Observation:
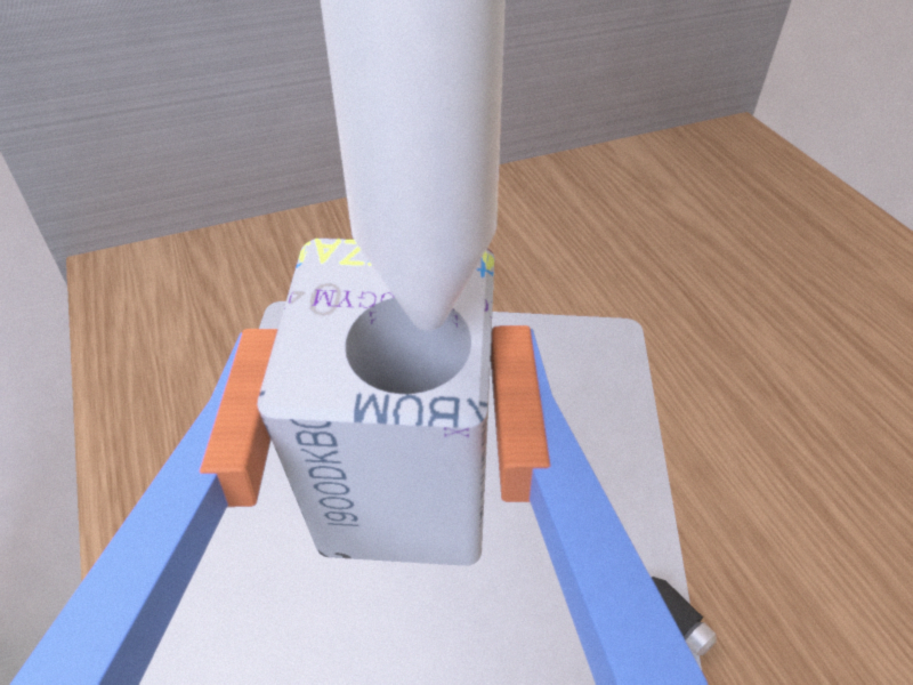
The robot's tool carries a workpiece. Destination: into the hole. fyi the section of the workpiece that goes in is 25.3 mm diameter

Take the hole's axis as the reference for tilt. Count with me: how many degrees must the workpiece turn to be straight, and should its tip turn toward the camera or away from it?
7 degrees, away from the camera.
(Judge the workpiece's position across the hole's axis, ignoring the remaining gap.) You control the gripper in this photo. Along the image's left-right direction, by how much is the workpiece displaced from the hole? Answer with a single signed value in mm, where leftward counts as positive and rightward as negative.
-4.5 mm
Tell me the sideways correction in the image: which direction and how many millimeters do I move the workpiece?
Left, 4.5 mm
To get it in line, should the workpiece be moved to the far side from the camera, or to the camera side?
To the far side from the camera, 3.3 mm.
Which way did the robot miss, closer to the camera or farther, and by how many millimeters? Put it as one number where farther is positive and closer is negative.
-3.3 mm
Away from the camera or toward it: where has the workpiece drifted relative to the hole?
Toward it
